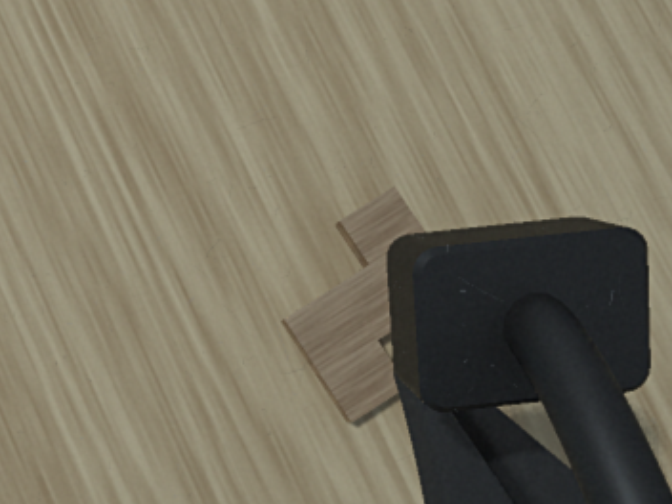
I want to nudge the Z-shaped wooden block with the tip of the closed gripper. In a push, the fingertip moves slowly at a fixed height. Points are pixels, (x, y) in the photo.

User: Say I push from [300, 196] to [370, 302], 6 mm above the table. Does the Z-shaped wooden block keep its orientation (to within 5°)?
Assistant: Yes
